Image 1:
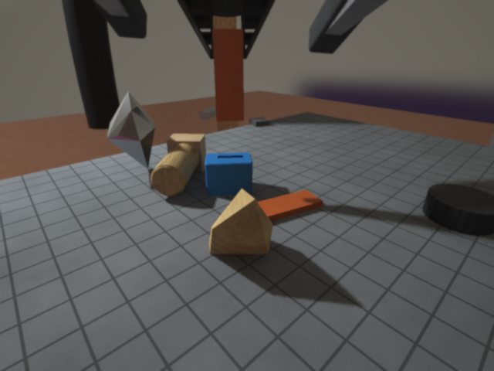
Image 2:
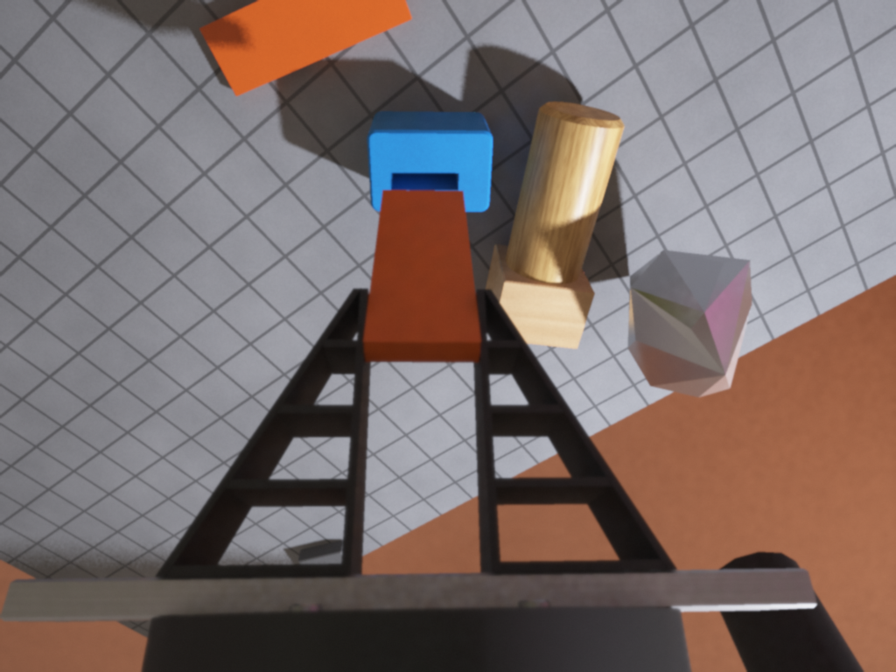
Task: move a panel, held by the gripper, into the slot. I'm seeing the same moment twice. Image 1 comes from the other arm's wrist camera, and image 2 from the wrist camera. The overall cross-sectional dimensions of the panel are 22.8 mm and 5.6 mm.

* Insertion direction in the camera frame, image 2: [-0.04, -0.53, 0.85]
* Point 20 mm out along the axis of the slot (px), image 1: (229, 135)
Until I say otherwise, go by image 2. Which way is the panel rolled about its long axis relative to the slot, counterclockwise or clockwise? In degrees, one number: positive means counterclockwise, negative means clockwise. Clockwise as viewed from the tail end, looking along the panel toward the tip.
-0.6
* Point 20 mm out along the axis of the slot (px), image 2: (424, 201)
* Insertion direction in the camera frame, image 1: [0.00, 0.90, 0.44]
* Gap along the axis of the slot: 34 mm
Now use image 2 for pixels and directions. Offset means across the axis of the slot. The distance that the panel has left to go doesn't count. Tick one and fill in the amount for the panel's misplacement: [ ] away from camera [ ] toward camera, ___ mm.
Toward camera, 5 mm
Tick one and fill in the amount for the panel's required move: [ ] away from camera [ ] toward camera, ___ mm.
Away from camera, 5 mm
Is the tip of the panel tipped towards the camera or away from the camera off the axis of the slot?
Towards
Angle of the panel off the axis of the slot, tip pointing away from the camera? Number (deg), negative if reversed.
-7.0
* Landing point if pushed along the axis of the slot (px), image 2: (423, 165)
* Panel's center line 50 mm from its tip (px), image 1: (228, 54)
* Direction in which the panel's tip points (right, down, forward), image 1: [0.01, 0.94, 0.33]
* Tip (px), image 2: (423, 199)
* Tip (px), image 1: (230, 120)
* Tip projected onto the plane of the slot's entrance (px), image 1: (231, 158)
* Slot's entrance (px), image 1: (230, 156)
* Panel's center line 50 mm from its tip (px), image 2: (422, 301)
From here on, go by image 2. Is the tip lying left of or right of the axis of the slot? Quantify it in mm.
Left, 1 mm
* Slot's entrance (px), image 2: (424, 181)
